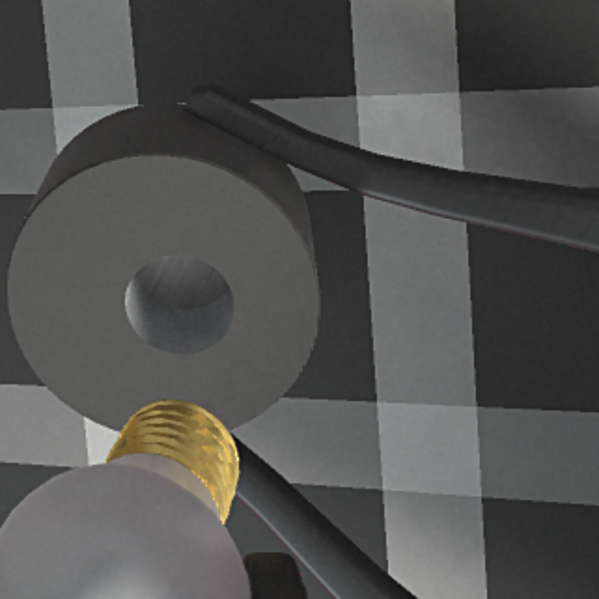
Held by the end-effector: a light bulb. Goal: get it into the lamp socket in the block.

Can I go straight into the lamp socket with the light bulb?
No. Swing the light bulb's back end 9 degrees to the right and 6 degrees away from the viewer, pivoting on its leading end. Move the light bulb 0.20 cm to the left and 0.07 cm toward the viewer. Then push it straight in.
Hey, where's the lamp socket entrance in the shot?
(179, 305)
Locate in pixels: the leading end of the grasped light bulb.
(179, 455)
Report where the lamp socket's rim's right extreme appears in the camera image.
(233, 312)
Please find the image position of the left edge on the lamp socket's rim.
(125, 297)
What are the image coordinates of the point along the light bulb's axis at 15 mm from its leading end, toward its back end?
(149, 524)
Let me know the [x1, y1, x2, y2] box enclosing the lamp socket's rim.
[125, 255, 234, 354]
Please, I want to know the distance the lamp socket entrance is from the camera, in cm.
16.4 cm
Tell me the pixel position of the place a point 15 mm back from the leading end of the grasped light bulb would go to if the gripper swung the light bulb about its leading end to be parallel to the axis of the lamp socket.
(170, 543)
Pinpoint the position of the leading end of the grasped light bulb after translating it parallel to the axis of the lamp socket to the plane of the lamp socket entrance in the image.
(193, 311)
